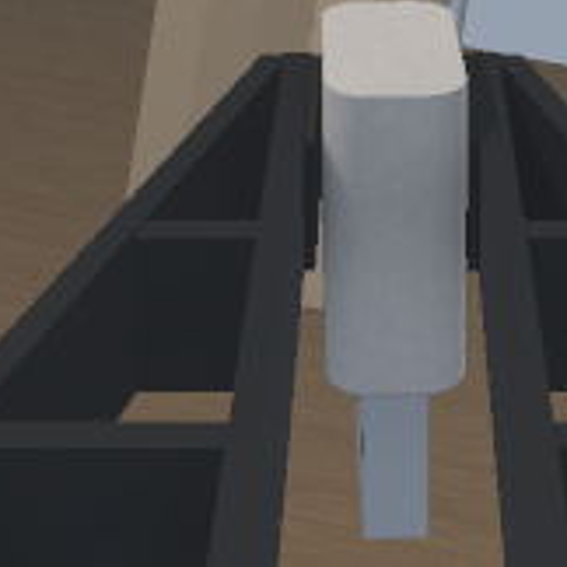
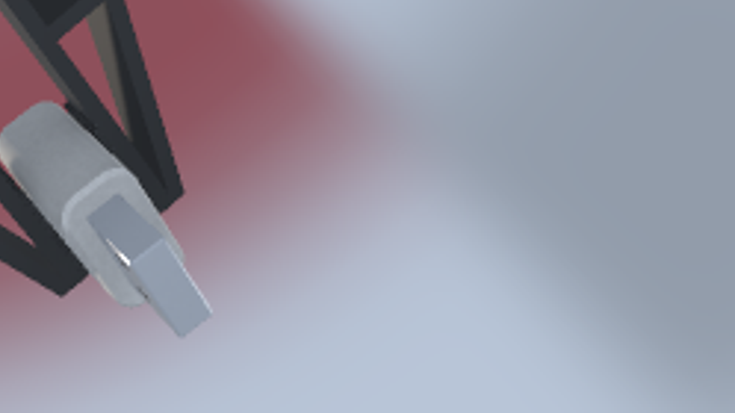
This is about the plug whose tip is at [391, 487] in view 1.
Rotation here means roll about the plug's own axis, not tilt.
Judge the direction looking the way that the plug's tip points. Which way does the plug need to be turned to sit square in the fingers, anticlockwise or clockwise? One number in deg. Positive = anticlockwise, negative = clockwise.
-3
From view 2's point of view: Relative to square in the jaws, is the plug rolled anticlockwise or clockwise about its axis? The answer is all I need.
Clockwise
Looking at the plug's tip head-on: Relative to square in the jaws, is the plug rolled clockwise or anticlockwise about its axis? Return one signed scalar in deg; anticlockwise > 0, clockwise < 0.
-3
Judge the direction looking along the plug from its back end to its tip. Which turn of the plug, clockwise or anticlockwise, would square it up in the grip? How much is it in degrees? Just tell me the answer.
Clockwise, 3°
